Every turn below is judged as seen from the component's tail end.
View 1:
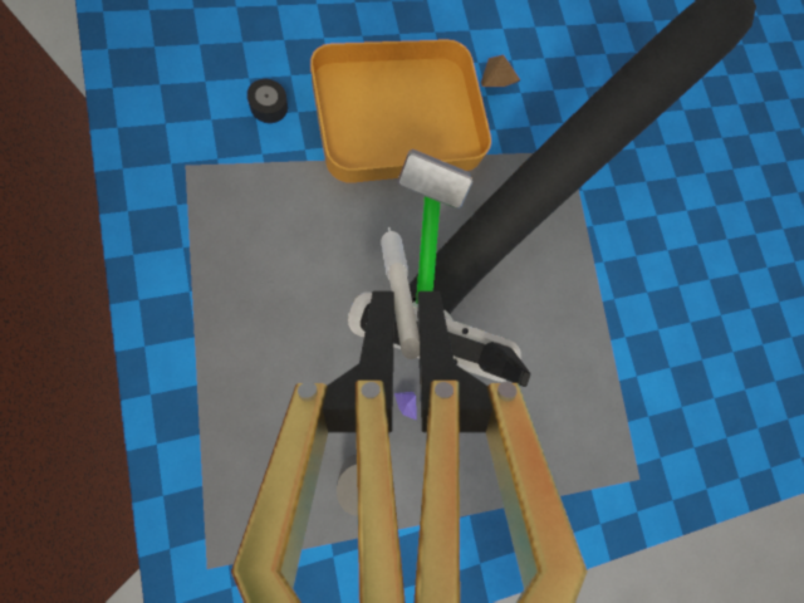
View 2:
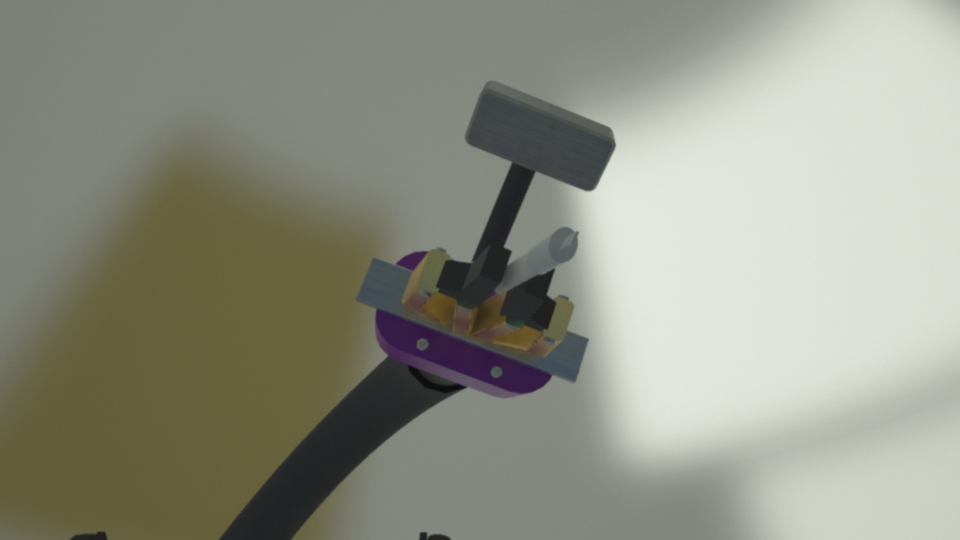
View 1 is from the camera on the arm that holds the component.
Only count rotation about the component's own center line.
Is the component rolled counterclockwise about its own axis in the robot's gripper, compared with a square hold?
Yes
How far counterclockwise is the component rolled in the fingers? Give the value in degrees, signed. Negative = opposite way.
6.6
